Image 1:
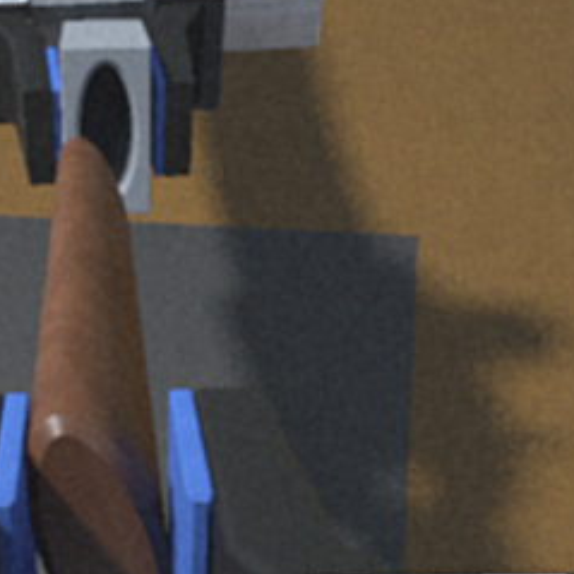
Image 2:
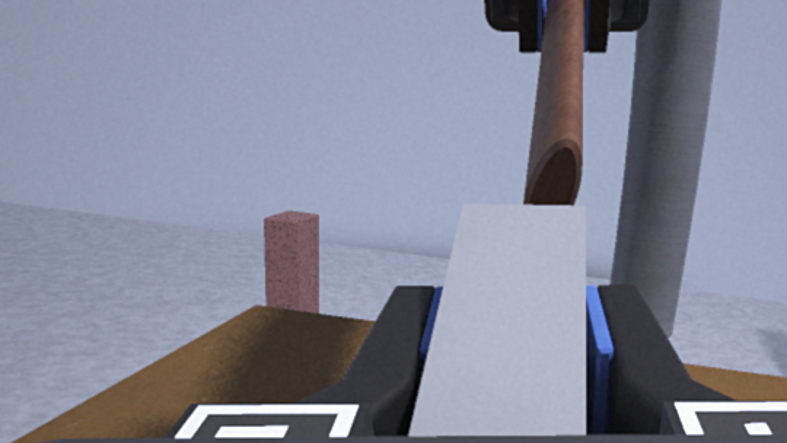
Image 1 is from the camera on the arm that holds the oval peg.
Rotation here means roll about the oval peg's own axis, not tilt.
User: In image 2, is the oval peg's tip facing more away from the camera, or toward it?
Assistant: toward
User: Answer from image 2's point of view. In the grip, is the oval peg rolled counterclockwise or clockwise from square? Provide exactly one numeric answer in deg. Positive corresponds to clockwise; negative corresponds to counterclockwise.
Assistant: +16
